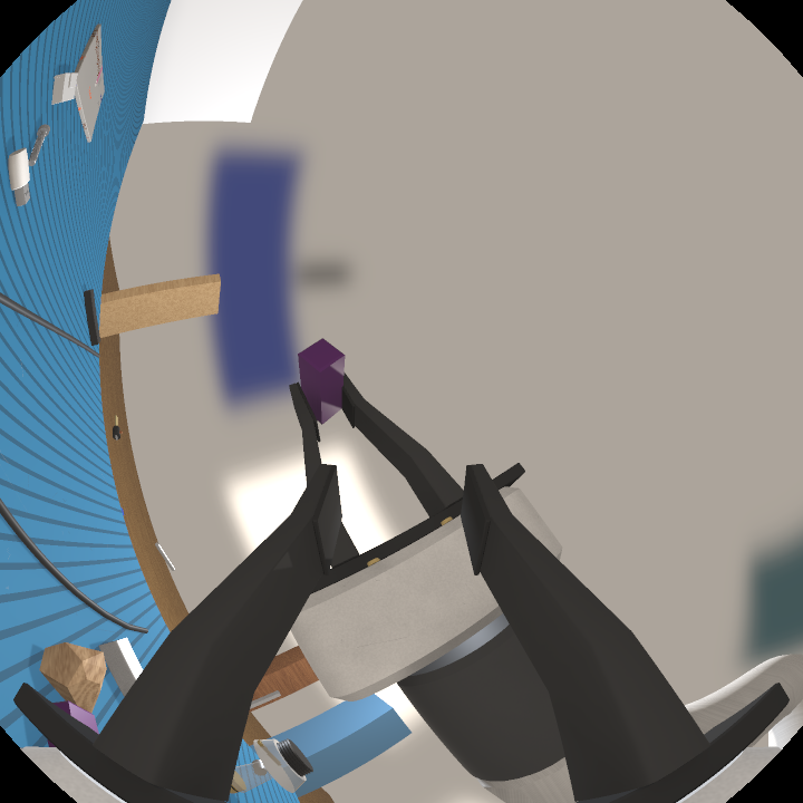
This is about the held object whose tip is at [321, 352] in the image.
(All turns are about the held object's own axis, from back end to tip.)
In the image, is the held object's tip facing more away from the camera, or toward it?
toward

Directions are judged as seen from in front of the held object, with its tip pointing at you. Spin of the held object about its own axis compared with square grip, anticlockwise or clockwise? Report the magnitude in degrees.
anticlockwise, 20°
